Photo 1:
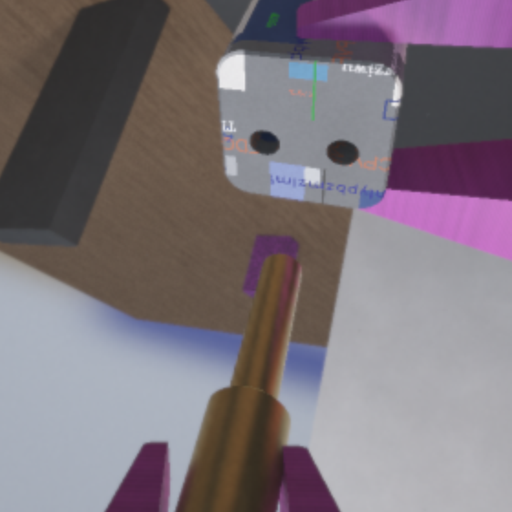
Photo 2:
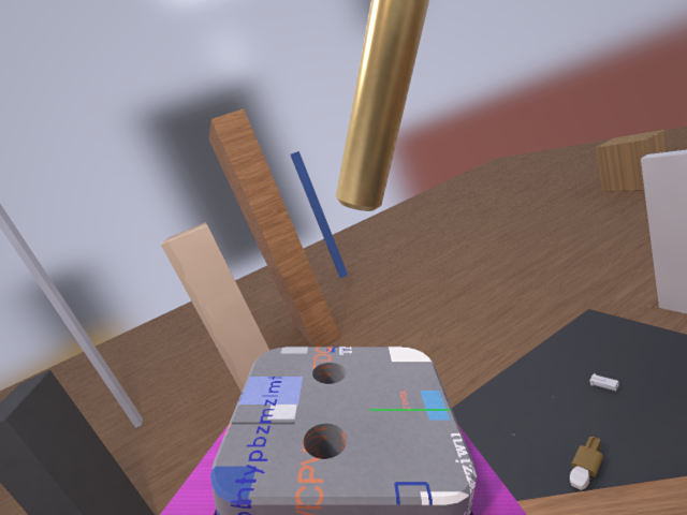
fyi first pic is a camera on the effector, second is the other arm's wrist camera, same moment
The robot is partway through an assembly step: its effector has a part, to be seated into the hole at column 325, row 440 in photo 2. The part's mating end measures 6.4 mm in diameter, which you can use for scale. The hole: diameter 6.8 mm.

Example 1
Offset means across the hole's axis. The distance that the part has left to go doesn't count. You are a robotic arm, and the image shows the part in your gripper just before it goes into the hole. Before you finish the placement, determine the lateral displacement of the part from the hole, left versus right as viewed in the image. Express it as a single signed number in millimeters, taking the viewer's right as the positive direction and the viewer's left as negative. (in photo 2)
+4.9 mm

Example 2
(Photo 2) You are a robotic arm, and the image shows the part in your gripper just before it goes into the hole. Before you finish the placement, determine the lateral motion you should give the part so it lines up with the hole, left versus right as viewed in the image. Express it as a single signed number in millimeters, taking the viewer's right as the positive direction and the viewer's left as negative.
-4.9 mm

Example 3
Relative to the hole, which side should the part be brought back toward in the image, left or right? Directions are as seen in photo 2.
Left

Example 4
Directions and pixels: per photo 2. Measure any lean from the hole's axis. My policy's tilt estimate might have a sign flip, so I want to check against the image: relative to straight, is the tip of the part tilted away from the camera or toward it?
The tip is tilted away from the camera.

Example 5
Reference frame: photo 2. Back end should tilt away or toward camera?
away

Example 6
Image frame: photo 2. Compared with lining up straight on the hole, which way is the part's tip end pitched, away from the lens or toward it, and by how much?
Away from the lens, 3°

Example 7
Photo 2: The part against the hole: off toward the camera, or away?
away

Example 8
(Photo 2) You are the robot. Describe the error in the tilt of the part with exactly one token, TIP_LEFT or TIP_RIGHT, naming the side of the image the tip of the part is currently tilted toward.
TIP_LEFT

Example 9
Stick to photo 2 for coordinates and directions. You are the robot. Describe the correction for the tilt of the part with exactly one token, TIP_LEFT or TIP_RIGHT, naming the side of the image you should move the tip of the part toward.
TIP_RIGHT
